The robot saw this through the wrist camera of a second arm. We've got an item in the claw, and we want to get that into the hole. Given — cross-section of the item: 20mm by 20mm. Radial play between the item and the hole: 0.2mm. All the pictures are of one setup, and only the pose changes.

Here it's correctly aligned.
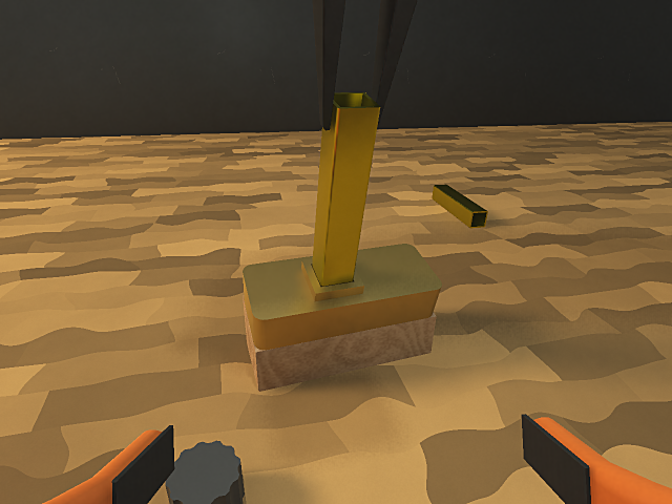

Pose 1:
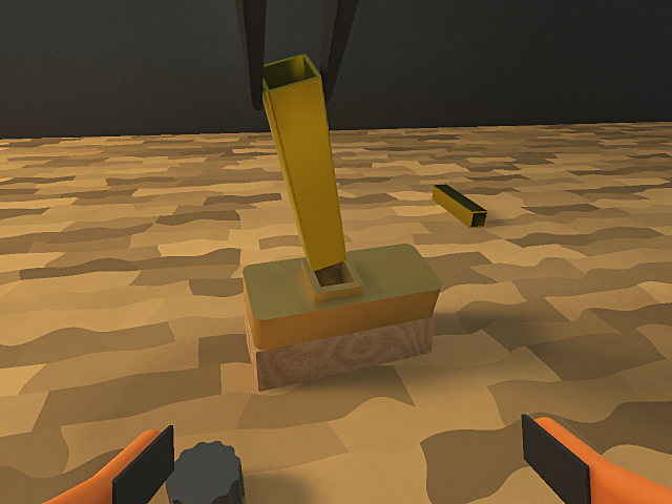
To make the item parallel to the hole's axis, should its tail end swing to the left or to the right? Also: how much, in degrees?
right, 11°

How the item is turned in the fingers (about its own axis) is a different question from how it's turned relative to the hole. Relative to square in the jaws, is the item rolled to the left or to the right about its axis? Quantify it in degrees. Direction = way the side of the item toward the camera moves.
left, 4°

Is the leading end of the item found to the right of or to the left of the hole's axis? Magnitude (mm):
left, 5.9 mm

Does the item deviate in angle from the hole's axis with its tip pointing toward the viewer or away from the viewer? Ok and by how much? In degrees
away, 14°

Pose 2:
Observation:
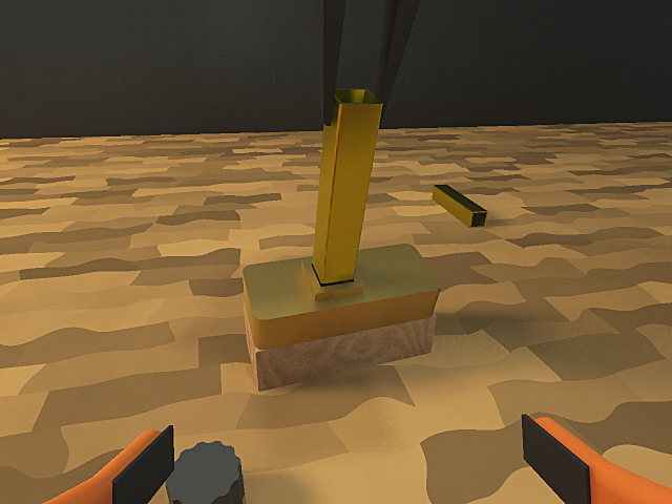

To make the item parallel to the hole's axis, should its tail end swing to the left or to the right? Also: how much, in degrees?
0°

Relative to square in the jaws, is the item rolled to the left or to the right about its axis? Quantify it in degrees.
right, 4°

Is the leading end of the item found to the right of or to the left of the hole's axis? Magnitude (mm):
right, 0.1 mm

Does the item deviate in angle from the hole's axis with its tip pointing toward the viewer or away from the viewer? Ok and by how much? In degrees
0°

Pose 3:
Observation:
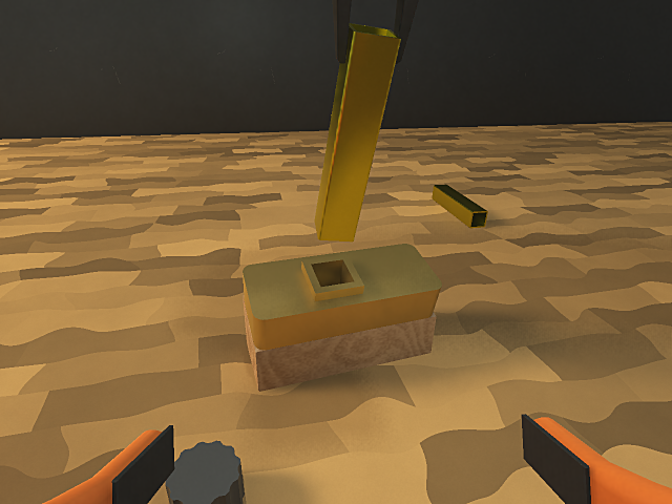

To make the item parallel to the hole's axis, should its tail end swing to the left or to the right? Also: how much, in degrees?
left, 4°

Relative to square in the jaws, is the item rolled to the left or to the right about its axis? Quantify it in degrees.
left, 4°

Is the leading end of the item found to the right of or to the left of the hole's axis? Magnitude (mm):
left, 1.9 mm

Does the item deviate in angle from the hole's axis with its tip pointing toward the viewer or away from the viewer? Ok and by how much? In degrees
toward, 2°

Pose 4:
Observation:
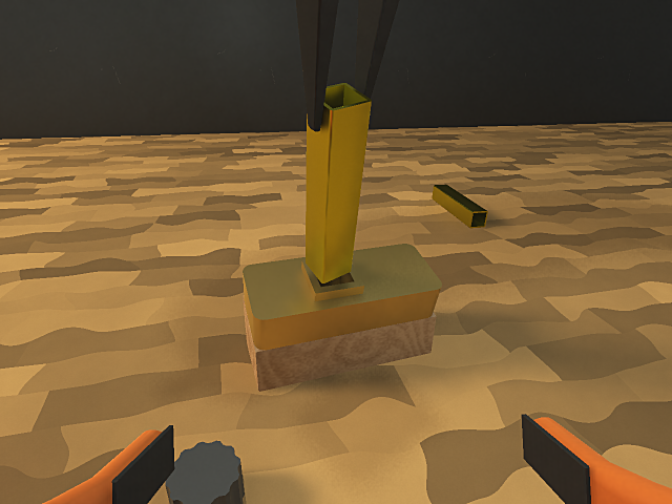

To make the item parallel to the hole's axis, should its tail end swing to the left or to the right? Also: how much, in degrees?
right, 2°

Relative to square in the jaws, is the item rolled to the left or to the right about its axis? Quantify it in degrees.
left, 6°

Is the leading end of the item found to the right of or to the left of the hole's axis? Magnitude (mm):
left, 2.9 mm

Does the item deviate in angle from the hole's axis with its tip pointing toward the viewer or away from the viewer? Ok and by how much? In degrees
away, 7°
